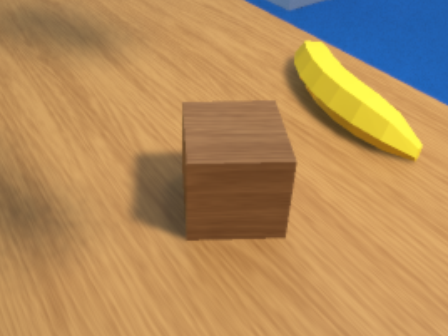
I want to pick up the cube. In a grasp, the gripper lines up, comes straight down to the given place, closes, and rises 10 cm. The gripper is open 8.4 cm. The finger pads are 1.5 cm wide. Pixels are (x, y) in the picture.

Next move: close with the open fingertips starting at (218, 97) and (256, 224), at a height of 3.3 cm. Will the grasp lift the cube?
Yes
